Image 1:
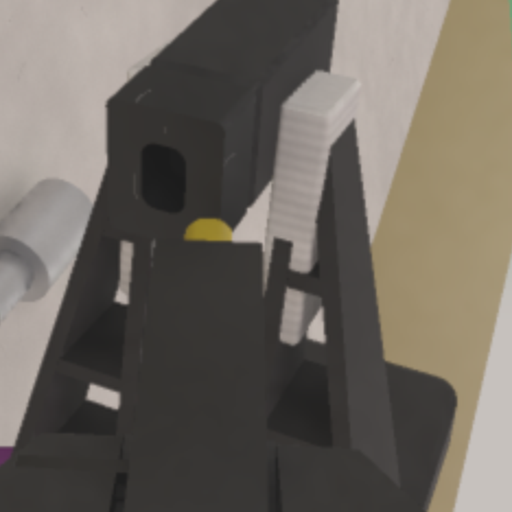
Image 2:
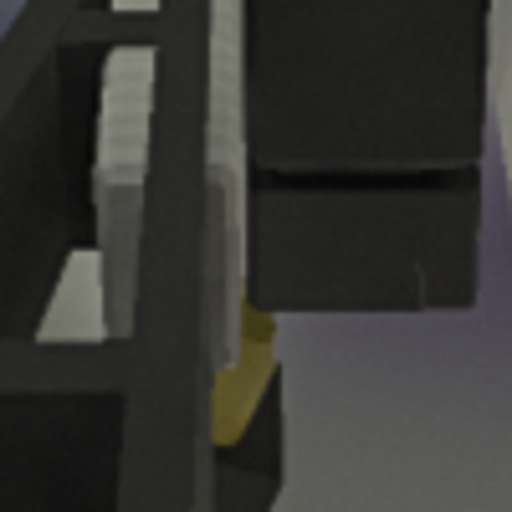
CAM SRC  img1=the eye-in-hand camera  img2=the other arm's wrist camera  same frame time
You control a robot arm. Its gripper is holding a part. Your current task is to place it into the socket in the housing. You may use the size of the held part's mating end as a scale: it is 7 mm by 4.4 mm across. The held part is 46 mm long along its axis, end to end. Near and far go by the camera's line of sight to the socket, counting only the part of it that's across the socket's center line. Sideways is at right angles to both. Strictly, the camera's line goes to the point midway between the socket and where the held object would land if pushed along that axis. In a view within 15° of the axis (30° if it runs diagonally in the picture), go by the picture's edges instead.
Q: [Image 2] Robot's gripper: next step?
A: Tilt the part's tail end 22 degrees right, pivoting on its tip. Shift the part 6 mm right and 4 mm away from the camera. Then slide it straight in.
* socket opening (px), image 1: [163, 179]
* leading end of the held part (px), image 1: [208, 241]
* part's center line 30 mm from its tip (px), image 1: [197, 479]
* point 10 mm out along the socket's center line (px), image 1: [115, 232]
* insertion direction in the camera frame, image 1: [0.44, -0.57, 0.69]
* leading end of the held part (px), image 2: [247, 307]
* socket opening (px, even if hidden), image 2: [356, 225]
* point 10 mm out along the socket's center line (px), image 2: [354, 365]
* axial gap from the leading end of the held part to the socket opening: 3 mm
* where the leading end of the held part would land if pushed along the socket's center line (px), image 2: [247, 268]
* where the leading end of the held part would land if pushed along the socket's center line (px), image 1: [219, 227]
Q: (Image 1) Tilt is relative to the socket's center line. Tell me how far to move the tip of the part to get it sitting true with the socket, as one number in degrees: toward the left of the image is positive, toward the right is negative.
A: -19°
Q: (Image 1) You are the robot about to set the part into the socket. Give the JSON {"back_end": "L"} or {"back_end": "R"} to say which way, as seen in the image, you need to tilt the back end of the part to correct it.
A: {"back_end": "L"}
